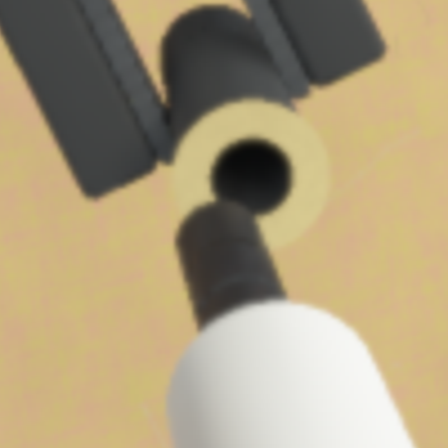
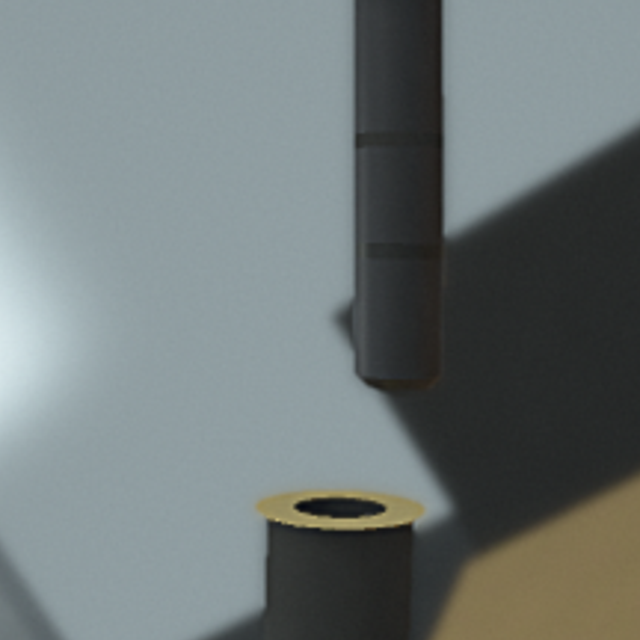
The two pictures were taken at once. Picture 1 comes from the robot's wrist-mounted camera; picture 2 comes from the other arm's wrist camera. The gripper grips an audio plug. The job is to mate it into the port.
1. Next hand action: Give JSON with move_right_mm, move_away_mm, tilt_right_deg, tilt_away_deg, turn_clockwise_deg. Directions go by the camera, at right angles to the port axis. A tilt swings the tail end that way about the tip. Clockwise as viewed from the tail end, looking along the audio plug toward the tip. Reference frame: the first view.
{"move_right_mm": 3.7, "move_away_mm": -1.1, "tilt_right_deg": -2, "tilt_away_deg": -2, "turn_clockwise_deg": 0}
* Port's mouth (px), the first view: (251, 177)
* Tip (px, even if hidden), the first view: (217, 236)
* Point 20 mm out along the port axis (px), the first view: (277, 259)
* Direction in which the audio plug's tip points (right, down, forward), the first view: [-0.13, -0.26, 0.96]
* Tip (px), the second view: (398, 388)
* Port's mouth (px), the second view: (340, 507)
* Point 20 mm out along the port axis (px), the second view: (347, 220)
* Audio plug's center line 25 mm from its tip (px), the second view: (398, 27)
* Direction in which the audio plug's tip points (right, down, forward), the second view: [0.00, 0.99, 0.12]
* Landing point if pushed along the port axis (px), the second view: (394, 507)
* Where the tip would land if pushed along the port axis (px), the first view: (209, 203)
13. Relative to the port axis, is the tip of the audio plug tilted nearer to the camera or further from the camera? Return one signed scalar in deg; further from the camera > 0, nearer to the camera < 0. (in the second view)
-3
